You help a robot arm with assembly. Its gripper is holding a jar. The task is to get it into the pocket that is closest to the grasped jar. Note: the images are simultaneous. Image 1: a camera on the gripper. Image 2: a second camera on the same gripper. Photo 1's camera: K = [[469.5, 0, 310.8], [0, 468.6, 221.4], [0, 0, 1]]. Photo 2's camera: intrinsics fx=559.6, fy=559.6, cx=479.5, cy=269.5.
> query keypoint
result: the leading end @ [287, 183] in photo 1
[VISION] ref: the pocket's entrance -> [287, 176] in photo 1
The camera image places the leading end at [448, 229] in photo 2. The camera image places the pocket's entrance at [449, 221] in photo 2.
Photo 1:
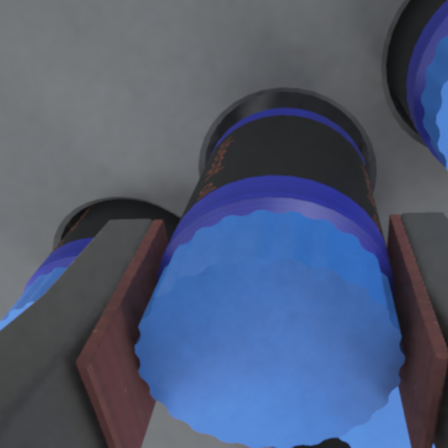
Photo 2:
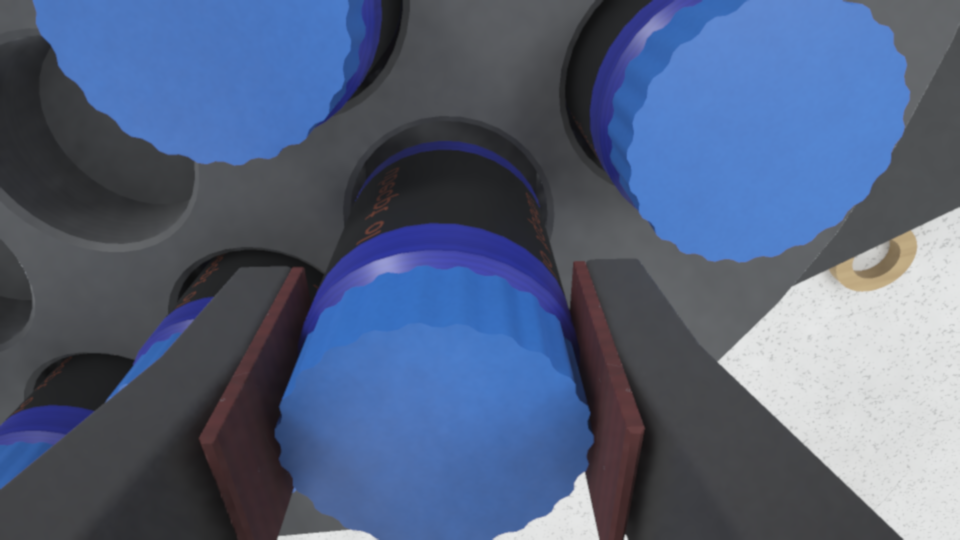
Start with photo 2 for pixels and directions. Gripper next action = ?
It's lined up and straight, so push it straight in.
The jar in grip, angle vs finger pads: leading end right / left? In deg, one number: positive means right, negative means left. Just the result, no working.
-1
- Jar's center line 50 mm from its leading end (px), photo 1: [275, 316]
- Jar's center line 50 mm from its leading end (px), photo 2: [439, 391]
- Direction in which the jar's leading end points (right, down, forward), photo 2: [-0.02, -0.51, 0.86]
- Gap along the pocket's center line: 4.0 mm
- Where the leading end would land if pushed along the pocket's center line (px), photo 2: [448, 221]
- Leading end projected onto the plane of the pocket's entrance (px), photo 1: [288, 176]
